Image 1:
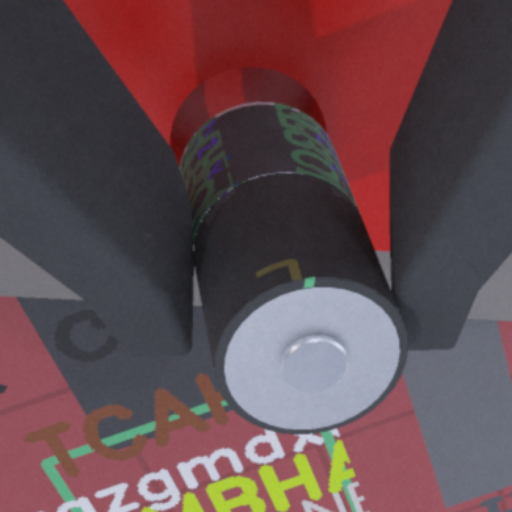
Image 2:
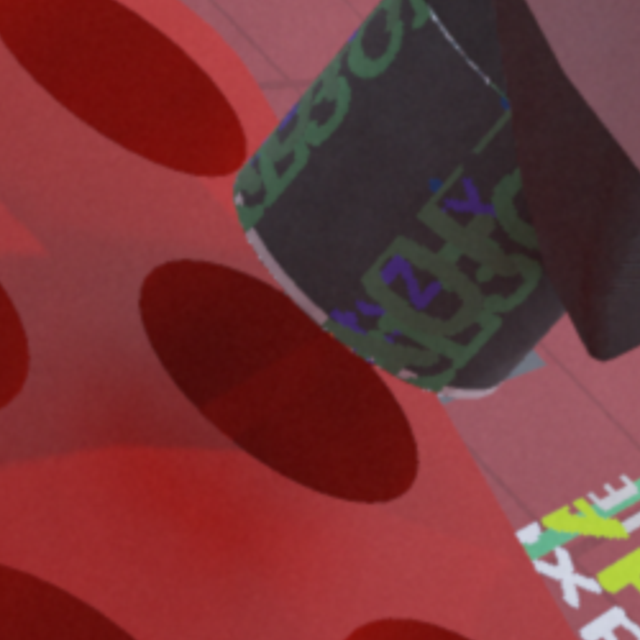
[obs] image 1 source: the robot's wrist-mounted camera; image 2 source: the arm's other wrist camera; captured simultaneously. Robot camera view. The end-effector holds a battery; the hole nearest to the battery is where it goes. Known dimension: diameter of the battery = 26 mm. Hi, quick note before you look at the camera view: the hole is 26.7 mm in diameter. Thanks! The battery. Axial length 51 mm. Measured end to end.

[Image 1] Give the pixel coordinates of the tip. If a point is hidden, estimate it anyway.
(259, 176)
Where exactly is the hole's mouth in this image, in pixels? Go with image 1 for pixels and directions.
(249, 142)
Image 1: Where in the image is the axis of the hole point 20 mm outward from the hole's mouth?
(267, 202)
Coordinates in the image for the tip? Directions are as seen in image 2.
(370, 280)
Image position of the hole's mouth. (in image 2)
(283, 378)
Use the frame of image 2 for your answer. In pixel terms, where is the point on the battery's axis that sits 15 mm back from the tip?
(489, 143)
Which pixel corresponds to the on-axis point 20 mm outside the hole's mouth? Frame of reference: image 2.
(437, 201)
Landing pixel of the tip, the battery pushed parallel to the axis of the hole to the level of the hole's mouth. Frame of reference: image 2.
(284, 378)
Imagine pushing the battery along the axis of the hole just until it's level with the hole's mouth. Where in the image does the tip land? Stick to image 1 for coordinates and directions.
(249, 143)
